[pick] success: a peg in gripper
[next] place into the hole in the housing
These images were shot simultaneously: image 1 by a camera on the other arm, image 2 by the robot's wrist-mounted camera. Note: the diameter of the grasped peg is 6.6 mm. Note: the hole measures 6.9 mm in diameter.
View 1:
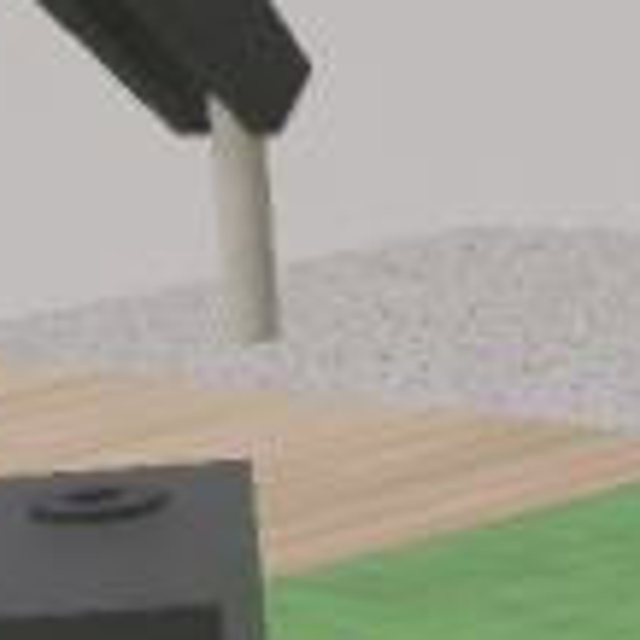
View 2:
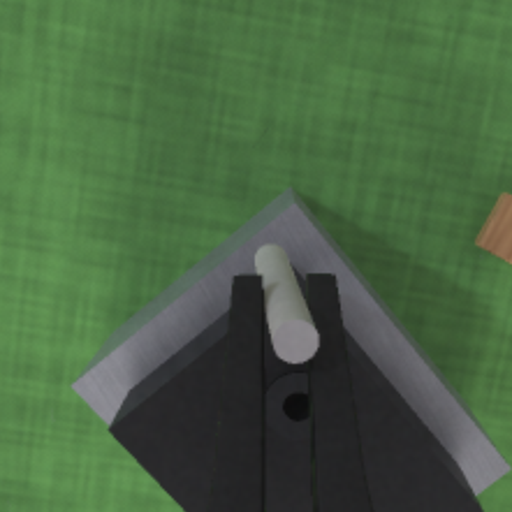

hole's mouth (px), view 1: (96,496)
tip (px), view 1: (254,337)
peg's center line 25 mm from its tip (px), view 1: (238,139)
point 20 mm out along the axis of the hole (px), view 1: (80,325)
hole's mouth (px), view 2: (298,406)
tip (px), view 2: (270,260)
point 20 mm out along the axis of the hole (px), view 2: (301,439)
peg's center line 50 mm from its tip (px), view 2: (295,341)
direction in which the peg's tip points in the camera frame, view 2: [-0.14, -0.30, 0.94]
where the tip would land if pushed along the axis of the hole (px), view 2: (271,251)
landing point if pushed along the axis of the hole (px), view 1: (262,433)
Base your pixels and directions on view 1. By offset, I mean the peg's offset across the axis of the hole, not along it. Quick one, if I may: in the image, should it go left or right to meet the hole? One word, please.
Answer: left
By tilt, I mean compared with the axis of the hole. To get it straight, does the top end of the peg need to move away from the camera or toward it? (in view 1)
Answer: Away
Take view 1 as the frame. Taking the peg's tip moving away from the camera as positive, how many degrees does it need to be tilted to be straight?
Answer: -6°
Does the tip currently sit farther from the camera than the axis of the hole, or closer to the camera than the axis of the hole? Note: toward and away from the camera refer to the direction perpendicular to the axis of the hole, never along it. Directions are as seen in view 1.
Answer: farther
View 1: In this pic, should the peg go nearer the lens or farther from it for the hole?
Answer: Nearer
